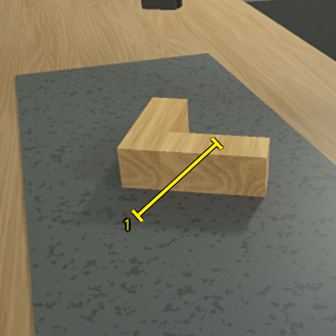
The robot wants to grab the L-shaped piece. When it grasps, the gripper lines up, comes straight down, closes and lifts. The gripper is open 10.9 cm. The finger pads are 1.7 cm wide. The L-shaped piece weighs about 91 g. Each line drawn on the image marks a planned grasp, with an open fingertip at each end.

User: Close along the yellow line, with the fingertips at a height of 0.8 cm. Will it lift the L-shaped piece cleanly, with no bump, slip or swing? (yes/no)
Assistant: yes
